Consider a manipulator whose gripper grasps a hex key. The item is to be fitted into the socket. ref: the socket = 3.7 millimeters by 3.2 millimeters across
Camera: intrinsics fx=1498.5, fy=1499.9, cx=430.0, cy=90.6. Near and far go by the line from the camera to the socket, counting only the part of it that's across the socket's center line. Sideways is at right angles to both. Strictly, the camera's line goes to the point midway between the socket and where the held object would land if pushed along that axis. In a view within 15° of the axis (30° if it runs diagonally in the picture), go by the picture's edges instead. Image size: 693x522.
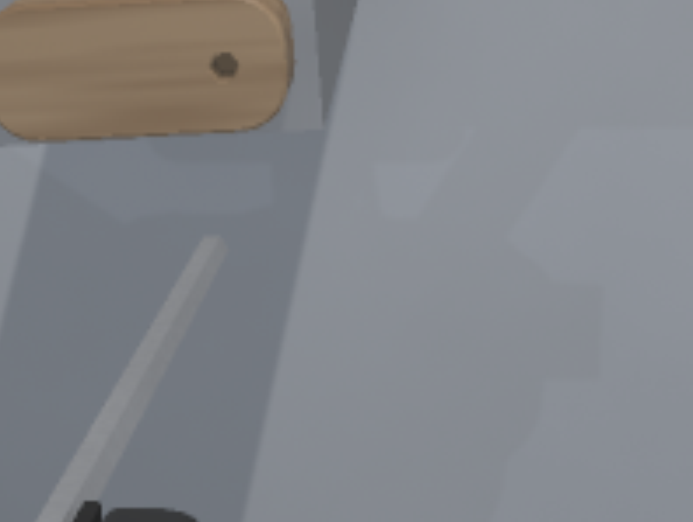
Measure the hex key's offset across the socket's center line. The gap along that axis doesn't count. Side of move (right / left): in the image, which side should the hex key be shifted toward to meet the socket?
Left
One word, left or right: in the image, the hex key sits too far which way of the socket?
right
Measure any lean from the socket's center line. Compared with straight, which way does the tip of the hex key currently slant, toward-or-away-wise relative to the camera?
Away from the camera
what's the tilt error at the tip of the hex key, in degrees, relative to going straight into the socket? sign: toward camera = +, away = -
-2.3°
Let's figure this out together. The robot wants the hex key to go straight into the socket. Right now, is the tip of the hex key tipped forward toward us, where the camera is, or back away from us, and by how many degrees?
Back away from us, 2.3 degrees.
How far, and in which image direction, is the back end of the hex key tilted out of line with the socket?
2.7° to the left
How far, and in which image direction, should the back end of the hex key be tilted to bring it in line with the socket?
2.7° to the right
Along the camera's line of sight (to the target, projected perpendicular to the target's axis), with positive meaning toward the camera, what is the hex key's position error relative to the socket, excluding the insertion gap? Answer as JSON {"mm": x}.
{"mm": -5.5}
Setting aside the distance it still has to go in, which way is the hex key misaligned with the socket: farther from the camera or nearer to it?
Farther
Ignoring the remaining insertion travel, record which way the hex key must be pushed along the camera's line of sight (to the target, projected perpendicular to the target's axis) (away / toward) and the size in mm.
Toward, 5.5 mm
